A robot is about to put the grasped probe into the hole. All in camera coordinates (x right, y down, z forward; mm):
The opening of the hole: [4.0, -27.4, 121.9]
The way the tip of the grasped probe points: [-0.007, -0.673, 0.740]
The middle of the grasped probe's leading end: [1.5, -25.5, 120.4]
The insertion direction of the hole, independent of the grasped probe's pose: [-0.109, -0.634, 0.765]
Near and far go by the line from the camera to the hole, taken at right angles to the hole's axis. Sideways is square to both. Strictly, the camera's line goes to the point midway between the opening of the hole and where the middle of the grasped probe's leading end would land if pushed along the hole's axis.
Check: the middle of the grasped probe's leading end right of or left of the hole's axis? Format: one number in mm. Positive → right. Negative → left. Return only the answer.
-2.8

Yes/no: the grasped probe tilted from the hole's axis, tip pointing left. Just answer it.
No

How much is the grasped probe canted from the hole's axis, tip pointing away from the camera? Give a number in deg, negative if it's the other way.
-1
